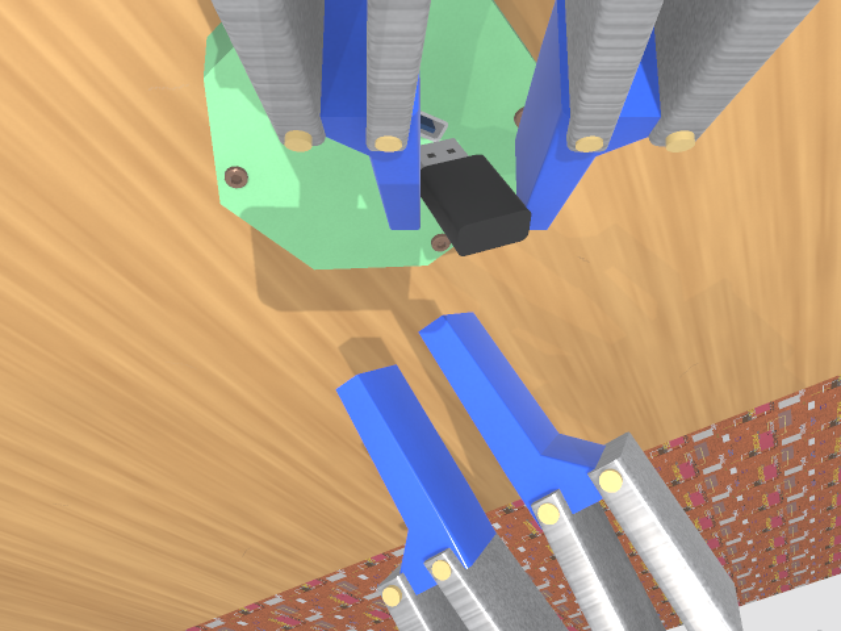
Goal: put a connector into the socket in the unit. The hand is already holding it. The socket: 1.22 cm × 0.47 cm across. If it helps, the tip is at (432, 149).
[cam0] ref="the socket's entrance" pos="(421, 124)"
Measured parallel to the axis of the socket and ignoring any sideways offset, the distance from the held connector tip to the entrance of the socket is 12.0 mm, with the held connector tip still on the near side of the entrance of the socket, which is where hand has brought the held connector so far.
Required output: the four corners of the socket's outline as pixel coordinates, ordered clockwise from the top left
(405, 108), (445, 124), (436, 139), (397, 123)

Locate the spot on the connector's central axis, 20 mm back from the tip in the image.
(464, 192)

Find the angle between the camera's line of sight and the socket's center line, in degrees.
32

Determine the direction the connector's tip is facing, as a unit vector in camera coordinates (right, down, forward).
[-0.36, -0.68, 0.64]

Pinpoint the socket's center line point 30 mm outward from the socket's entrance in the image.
(444, 190)

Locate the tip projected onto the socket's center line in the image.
(429, 148)

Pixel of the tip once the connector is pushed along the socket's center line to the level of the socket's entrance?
(423, 125)

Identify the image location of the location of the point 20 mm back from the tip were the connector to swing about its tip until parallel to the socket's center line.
(448, 196)

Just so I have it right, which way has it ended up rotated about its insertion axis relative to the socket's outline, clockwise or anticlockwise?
Anticlockwise

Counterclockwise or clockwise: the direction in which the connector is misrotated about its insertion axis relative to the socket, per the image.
counterclockwise

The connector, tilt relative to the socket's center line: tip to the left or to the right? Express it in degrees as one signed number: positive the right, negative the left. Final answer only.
-11

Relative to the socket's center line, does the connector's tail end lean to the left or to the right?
right

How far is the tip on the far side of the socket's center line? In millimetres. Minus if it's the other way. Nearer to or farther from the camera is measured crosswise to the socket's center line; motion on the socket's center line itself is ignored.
0.6

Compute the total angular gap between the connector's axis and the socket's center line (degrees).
11
